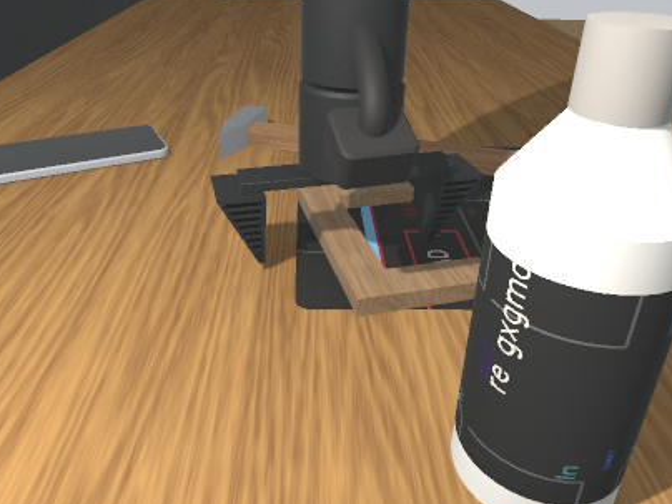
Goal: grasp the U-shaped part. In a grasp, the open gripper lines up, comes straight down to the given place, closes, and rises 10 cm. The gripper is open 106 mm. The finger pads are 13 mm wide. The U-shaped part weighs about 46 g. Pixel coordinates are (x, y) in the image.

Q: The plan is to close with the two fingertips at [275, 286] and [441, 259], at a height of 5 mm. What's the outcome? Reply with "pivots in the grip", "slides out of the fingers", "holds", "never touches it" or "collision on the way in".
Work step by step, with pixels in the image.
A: Way in: clear.
The fingers overlap it by 6 mm from their tips.
Width at the pads: 24 mm
Once gripped, the pads press on it head-on.
Weight: about 46 g
Center of mass: [367, 234], 46 mm horizontally from the middle of where it's gripped
The pads can hold that.
Answer: holds
